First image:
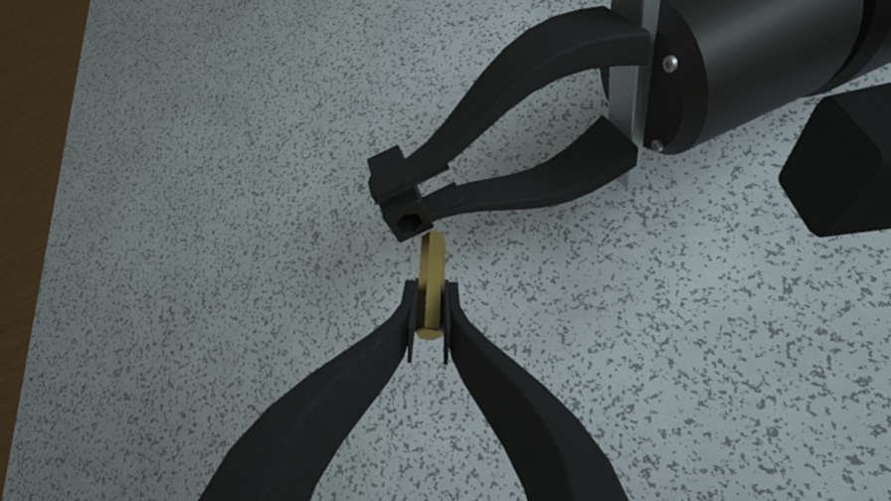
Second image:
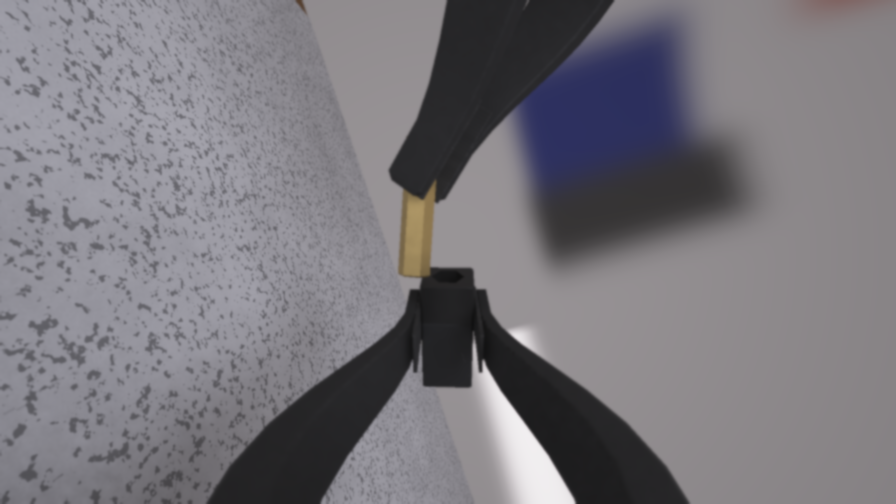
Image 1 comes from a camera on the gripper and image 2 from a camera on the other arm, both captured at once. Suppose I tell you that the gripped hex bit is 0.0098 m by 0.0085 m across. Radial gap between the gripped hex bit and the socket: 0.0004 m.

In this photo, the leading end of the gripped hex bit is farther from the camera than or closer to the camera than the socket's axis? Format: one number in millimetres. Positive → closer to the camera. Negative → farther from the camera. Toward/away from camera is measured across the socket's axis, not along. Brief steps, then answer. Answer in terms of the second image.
The second image: tip at (413, 275), socket at (447, 276)
The first image: tip at (433, 237), socket at (409, 223)
Let g be the gap along the axis, d the offset away from the second image's camera, and s the offset to the right in the second image
s ≈ -10.7 mm
In the second image it looks 0.2 mm out along the axis: 0.91 g + 0.42 d + 0.02 s = 0.2
In the first image it looks 7.4 mm across the axis (right is positive): -0.97 d - 0.24 s = 7.4
Solving: g = 2.8 mm, d = -5.0 mm
=> 5.0

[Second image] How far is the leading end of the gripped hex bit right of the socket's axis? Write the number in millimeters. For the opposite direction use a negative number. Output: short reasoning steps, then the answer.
Tip at (413, 275), socket at (447, 276)
Gap along the axis ≈ 2.7 mm
Pushed straight in, it lands at (413, 284)
Its miss has a component of 34.1 px left
Scale that way ≈ 3.19 px/mm
Offset = 34.1 / 3.19 = 10.7 mm
=> -10.7

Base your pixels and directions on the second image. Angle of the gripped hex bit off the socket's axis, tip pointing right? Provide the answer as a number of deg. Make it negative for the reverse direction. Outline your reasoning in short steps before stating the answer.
Tip at (413, 275)
20 mm back along its center line: (417, 210)
If it were straight, that would be at (411, 212)
The difference has a component of 5.7 px right
At about 3.42 px/mm, that's 5.7 / 3.42 = 1.7 mm
Its tail end leans asin(1.7 / 20) = 5° that way, so its tip points left
=> -5

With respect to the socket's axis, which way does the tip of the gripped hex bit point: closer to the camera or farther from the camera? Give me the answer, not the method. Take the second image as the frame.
closer
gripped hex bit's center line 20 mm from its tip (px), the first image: (431, 278)
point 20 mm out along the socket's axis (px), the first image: (422, 261)
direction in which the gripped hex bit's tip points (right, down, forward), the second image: [-0.07, 1.00, 0.06]
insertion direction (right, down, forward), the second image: [0.00, 0.93, 0.36]
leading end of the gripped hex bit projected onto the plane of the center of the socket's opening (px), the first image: (432, 232)
